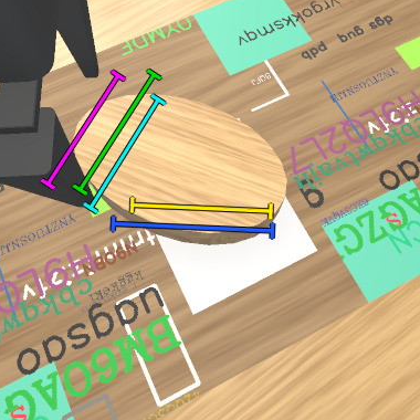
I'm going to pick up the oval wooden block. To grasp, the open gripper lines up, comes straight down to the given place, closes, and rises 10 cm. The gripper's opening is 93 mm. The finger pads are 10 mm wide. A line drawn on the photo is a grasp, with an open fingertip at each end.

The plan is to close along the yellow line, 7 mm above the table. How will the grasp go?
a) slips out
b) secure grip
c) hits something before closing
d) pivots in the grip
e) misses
c
